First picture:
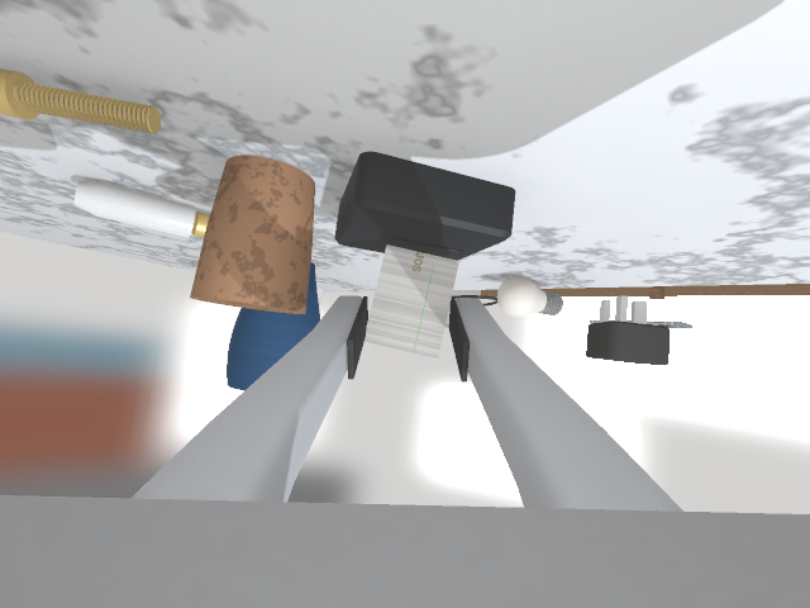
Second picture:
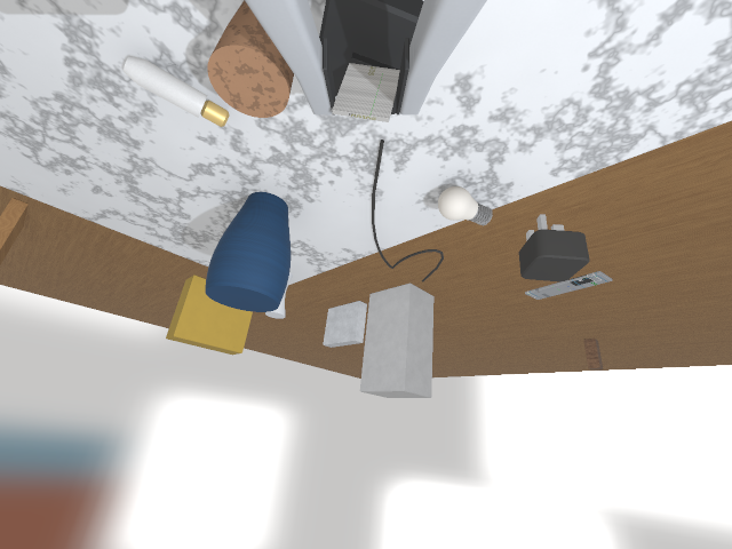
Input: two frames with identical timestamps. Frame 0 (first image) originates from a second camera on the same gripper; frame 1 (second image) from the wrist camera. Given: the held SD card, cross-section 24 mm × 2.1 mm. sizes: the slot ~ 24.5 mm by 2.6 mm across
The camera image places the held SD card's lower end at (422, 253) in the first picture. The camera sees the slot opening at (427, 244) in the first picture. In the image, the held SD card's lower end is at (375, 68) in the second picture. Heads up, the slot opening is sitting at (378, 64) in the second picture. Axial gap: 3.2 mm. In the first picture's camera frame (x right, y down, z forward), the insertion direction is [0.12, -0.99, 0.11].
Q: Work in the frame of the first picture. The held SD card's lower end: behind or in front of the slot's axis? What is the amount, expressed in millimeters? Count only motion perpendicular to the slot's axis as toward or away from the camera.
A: 0 mm
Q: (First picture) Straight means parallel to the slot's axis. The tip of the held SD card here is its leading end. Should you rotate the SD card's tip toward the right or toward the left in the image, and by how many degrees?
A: Toward the left, 6.1°
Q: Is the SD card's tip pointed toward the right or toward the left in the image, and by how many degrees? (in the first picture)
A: Toward the right, 6.1°
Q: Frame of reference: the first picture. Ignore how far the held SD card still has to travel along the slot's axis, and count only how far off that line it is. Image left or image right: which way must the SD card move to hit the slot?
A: Image right
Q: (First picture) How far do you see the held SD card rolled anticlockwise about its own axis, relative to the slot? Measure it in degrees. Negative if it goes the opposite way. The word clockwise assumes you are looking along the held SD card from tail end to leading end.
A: 17.2
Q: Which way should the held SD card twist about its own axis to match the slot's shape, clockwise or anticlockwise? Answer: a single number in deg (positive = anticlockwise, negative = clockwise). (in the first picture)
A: -17.2
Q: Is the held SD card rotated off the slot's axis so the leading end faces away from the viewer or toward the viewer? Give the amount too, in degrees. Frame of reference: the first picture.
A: away, 1.9 deg
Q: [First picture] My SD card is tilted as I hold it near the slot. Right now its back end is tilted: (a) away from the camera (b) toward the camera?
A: b
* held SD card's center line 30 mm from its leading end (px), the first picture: (401, 343)
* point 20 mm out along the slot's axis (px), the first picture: (420, 305)
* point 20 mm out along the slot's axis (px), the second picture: (374, 95)
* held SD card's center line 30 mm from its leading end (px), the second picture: (361, 113)
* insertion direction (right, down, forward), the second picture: [0.10, -0.90, 0.42]
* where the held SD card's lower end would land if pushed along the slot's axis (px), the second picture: (375, 64)
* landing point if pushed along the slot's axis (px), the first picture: (424, 243)
